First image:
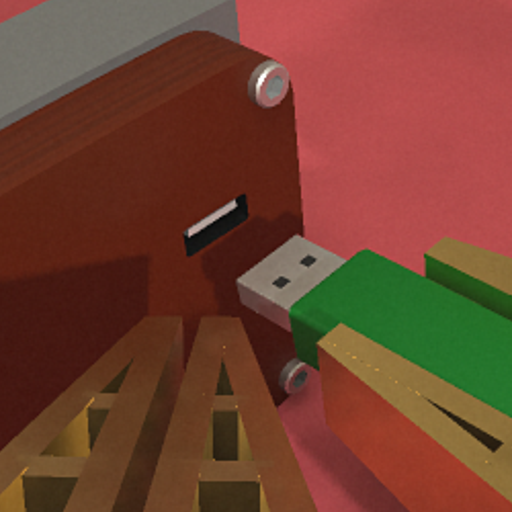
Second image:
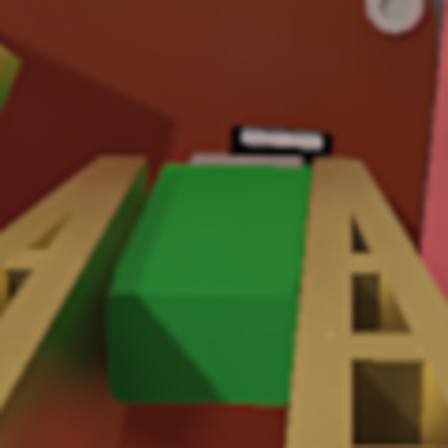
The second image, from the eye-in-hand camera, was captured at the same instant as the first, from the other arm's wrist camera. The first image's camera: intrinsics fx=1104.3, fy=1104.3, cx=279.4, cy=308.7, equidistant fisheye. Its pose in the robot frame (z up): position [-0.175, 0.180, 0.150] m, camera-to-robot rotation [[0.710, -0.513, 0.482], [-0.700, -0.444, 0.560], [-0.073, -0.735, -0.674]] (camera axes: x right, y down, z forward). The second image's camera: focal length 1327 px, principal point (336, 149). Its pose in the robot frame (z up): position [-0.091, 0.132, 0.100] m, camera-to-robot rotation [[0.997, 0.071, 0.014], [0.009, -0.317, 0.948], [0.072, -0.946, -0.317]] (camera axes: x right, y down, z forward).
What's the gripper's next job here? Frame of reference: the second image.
Tilt the grasped connector's back end 3° to the far side, pivoting on its tip. Turn it 4° clockwise, as seen from its back end. Shift the grasped connector 3.3 mm right and 1.2 mm to the far side. Then guide it straight in.

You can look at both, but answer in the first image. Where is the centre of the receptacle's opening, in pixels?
(216, 225)

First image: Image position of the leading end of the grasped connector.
(268, 268)

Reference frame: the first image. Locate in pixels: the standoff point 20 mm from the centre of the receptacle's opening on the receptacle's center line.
(312, 282)

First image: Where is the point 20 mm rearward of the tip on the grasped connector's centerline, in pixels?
(375, 326)

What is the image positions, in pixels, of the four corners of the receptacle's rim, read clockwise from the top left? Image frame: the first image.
(182, 231), (245, 191), (248, 218), (187, 258)

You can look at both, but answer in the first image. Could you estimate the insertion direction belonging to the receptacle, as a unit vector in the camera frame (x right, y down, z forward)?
[-0.70, -0.44, 0.56]

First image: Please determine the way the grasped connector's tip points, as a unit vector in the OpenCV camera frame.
[-0.69, -0.40, 0.60]

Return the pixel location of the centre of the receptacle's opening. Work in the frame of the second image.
(281, 149)

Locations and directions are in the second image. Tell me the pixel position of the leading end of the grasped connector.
(247, 175)

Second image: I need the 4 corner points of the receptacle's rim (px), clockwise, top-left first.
(230, 125), (334, 132), (331, 172), (228, 165)

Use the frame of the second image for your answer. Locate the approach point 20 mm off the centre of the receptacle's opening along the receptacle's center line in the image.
(272, 208)

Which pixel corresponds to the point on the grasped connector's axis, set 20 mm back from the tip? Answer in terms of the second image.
(233, 233)

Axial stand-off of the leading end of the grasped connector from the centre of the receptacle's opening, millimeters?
14.6 mm

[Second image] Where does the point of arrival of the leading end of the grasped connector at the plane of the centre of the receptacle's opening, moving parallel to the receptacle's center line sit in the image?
(256, 134)

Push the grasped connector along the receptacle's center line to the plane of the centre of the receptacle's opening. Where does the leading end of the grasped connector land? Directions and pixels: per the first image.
(199, 226)

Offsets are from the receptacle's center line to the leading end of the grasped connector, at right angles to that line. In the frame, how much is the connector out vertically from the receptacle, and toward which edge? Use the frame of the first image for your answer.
1.5 mm, toward the bottom edge

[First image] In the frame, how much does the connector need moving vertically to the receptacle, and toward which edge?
1.5 mm, toward the top edge

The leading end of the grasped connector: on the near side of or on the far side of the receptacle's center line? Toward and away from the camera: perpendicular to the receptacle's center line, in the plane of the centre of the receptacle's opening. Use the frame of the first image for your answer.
near side
